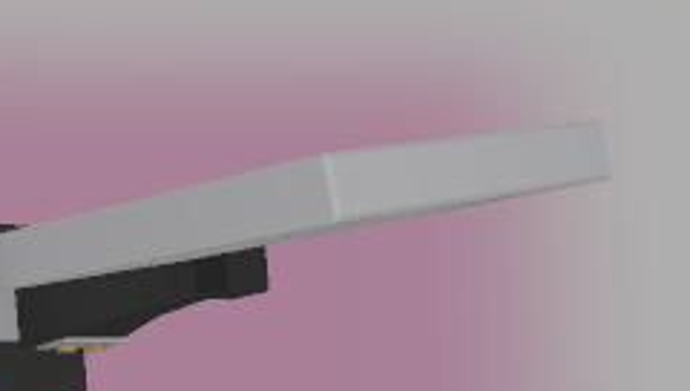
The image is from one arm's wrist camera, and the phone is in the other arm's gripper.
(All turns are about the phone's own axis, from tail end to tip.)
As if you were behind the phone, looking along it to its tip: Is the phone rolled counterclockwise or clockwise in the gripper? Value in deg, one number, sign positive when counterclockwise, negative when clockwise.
-10

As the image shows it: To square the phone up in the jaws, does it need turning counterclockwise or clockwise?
Clockwise

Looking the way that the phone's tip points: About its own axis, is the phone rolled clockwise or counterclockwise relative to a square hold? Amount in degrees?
Clockwise, 10°

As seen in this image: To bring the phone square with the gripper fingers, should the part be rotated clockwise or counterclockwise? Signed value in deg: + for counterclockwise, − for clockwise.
-10
